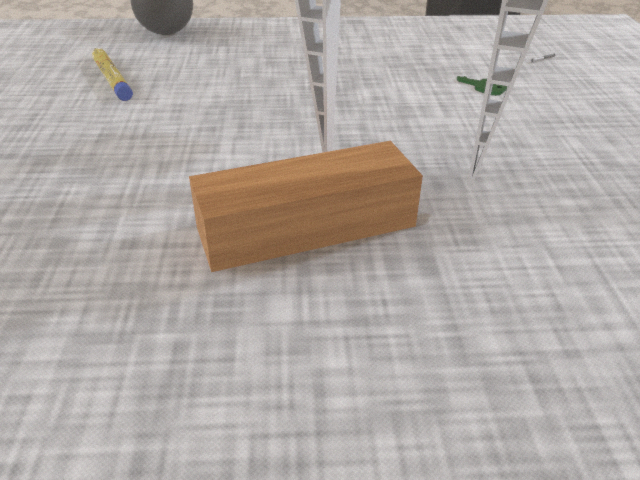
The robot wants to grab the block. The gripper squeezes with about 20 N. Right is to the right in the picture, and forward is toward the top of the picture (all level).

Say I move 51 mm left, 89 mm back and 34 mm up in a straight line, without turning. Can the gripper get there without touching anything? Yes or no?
No
